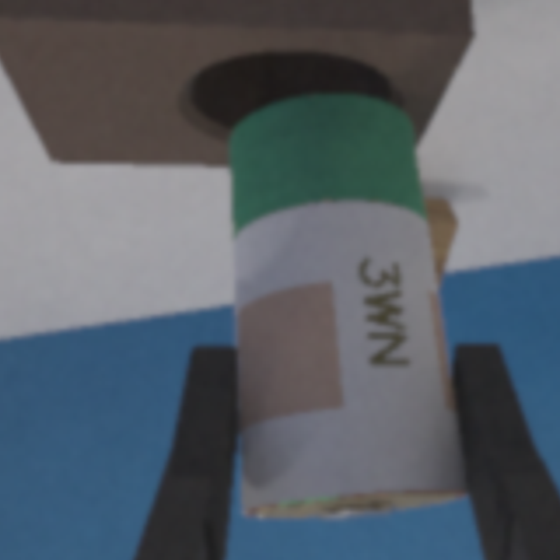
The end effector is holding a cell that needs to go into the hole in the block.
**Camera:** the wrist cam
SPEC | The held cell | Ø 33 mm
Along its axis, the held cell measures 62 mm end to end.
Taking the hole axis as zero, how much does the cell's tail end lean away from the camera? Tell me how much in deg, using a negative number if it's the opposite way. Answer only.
-4
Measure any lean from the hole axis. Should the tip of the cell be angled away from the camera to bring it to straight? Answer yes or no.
no
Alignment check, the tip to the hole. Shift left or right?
Left
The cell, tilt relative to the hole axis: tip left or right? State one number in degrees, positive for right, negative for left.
-4
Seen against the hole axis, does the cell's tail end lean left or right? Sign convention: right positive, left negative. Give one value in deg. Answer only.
4
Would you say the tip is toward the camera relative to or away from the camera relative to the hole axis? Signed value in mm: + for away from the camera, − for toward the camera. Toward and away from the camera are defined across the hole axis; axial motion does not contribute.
7.2
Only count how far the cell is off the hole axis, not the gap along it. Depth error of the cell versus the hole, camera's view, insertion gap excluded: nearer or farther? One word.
farther
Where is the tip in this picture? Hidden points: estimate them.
(321, 140)
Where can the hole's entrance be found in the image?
(290, 107)
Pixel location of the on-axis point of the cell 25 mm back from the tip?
(333, 273)
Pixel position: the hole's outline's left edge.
(189, 108)
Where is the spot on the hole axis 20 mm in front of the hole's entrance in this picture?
(290, 217)
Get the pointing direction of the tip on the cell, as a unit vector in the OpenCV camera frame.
[-0.08, -0.89, 0.45]
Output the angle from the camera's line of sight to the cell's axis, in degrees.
62
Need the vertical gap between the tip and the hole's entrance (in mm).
3.1
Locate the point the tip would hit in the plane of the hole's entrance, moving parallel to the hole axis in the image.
(321, 124)
